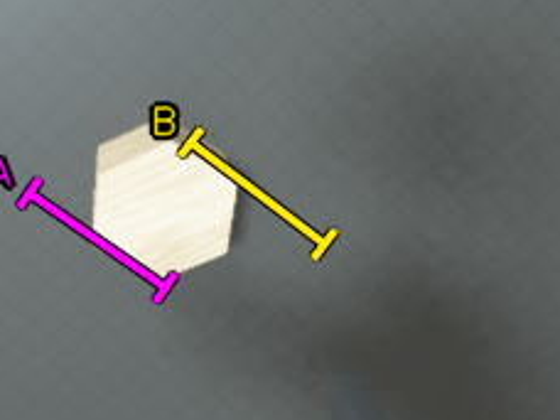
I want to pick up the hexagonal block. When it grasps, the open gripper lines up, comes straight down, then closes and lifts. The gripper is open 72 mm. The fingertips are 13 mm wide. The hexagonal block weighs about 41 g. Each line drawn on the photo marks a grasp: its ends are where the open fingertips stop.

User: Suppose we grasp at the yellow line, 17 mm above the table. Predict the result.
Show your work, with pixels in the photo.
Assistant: Open fingertips: (191, 142) and (324, 244)
Way in: a finger hits the hexagonal block at (175, 160).
Answer: A finger hits the hexagonal block on the way in.
